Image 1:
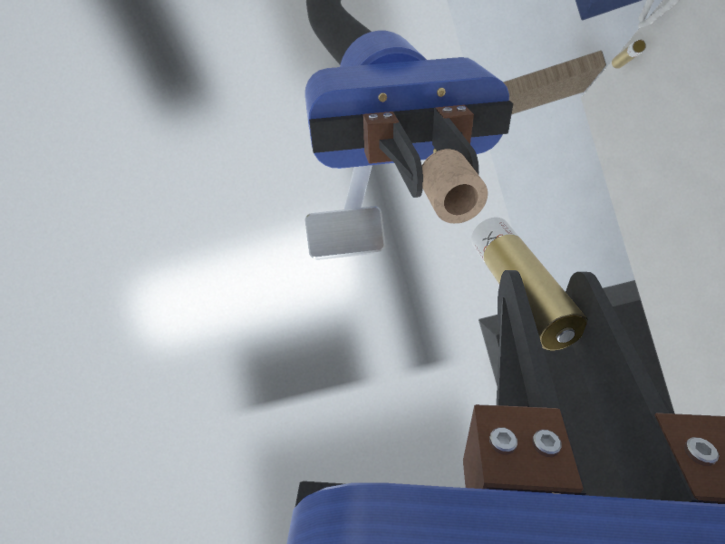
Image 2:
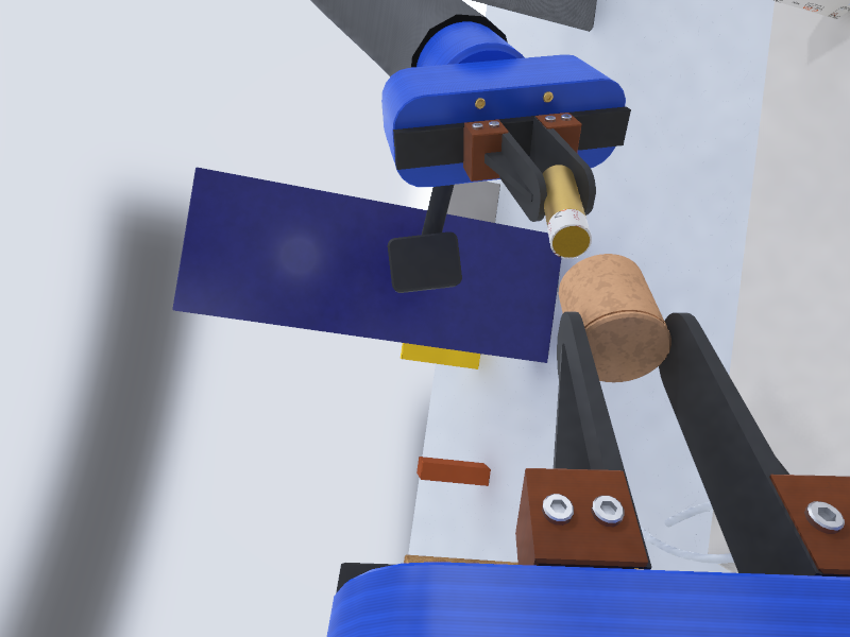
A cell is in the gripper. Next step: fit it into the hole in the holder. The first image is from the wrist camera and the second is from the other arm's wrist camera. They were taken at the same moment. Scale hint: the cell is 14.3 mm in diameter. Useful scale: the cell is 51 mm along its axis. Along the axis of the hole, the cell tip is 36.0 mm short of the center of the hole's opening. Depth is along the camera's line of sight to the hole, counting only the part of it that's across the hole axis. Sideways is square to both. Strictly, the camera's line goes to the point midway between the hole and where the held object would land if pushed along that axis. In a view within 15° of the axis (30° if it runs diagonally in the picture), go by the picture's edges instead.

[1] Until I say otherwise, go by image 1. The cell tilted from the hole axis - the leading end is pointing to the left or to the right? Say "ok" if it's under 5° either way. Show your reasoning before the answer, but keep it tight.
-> Leading end at (489, 233)
50 mm back along its center line: (564, 333)
If it were straight, that would be at (557, 334)
The difference has a component of 6.4 px to the right
At about 3.84 px/mm, that's 6.4 / 3.84 = 1.7 mm
Its back end leans asin(1.7 / 50) = 2° that way, so its leading end points to the left
Final answer: ok
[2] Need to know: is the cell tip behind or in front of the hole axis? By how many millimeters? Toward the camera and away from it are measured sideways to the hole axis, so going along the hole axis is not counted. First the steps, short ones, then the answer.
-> Image 1: leading end at (489, 233), hole at (460, 200)
Image 2: leading end at (571, 242), hole at (600, 288)
Let g be the gap along the axis, d the offset away from image 1's camera, and s the offset to the right in image 1
s ≈ 2.0 mm
In image 1 it looks 15.9 mm out along the axis: 0.58 g + 0.81 d - 0.01 s = 15.9
In image 2 it looks -4.3 mm across the axis (right is positive): 0.84 d + 0.54 s = -4.3
Solving: g = 36.4 mm, d = -6.4 mm
Final answer: 6.4 mm in front
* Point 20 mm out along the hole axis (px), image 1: (477, 224)
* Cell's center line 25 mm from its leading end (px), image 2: (563, 208)
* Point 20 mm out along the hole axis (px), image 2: (587, 251)
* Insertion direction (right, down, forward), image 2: [-0.05, 0.64, -0.77]
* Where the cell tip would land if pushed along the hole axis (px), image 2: (590, 305)
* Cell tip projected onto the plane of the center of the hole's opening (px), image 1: (458, 187)
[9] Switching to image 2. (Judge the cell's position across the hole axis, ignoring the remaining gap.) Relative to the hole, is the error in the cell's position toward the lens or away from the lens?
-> Away from the lens
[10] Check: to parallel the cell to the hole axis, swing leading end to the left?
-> No
